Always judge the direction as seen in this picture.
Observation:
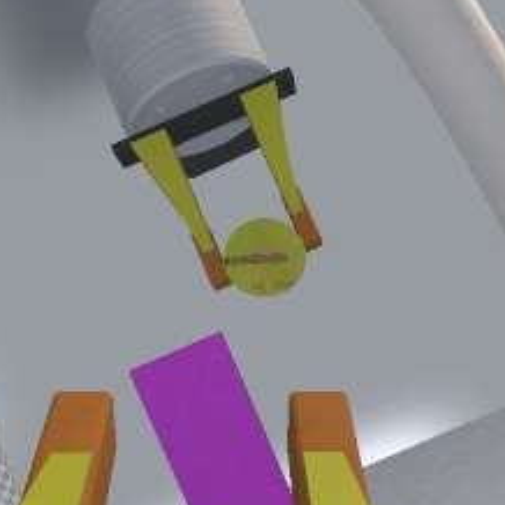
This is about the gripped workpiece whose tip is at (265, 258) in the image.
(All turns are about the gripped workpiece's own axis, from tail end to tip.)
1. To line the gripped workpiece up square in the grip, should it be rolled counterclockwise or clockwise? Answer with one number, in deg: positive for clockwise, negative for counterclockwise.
-20.4
